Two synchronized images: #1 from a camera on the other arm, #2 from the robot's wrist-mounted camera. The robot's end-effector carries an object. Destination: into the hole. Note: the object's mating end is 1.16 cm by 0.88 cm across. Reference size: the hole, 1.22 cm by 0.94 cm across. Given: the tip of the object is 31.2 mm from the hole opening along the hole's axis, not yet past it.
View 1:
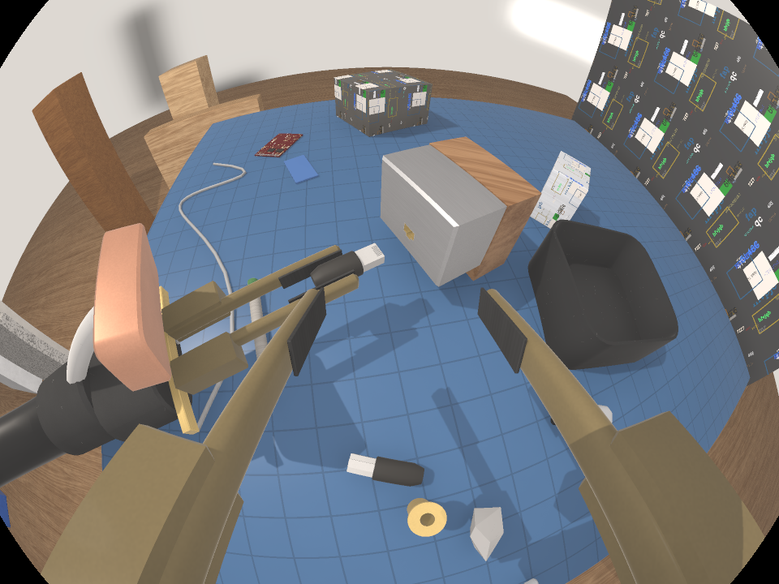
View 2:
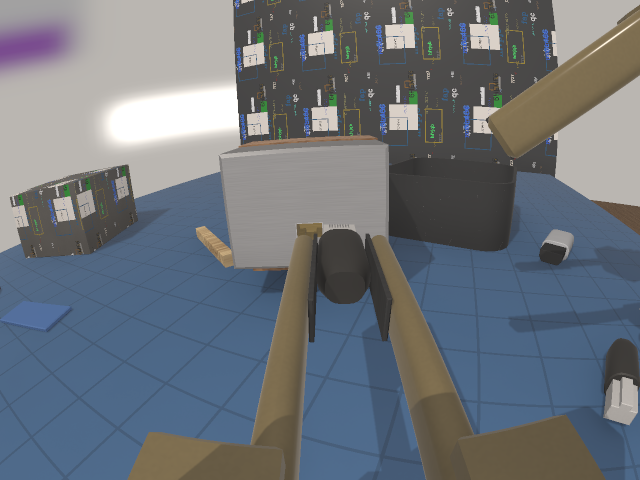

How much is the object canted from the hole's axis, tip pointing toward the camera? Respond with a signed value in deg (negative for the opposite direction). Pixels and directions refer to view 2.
0
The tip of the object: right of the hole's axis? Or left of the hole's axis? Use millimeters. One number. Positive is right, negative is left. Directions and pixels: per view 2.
12.3
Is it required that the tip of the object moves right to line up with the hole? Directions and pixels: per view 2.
No
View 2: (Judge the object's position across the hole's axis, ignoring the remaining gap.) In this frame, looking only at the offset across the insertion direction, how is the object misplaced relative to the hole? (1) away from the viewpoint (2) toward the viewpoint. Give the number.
2
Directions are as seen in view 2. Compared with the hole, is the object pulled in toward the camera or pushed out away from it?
Pulled in
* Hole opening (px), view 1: [409, 232]
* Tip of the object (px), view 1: [379, 252]
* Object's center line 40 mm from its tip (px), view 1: [319, 280]
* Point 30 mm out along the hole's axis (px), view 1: [371, 247]
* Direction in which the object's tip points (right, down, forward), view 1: [0.85, -0.43, 0.30]
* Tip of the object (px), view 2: [338, 232]
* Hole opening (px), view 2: [309, 230]
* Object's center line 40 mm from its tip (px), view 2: [344, 282]
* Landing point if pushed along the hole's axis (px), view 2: [336, 210]
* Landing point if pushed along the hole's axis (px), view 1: [421, 235]
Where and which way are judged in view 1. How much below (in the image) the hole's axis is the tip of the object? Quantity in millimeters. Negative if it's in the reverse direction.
5.1
